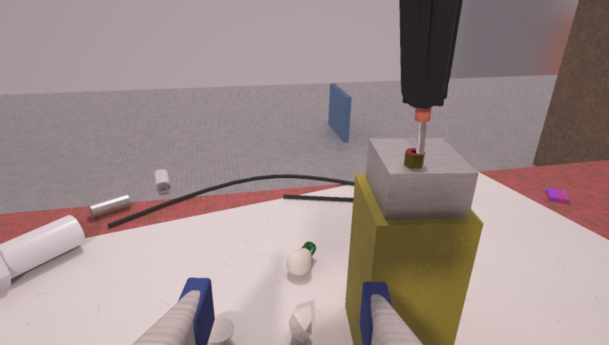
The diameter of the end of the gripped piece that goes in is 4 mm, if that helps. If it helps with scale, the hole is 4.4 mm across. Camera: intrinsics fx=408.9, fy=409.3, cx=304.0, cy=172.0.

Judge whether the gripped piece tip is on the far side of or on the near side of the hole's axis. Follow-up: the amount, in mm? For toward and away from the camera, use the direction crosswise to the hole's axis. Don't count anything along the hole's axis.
near side, 10.9 mm

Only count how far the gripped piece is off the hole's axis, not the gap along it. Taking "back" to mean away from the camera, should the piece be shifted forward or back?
back

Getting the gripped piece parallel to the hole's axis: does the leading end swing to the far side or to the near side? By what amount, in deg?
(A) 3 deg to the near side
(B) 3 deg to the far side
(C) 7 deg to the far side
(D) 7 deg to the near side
D

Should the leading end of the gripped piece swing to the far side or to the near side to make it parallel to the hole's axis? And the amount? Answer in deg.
near side, 7 deg

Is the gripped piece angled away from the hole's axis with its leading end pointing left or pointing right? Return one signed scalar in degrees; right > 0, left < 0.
4

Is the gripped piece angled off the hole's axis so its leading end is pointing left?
no
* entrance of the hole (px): (415, 151)
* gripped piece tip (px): (420, 153)
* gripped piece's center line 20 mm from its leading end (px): (422, 115)
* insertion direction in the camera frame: [-0.02, 0.90, 0.43]
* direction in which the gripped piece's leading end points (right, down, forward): [0.08, 0.86, 0.51]
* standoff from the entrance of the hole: 3.9 mm
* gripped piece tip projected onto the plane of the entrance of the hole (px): (419, 160)
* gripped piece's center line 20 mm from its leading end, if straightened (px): (425, 113)
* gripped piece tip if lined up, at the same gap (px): (416, 144)
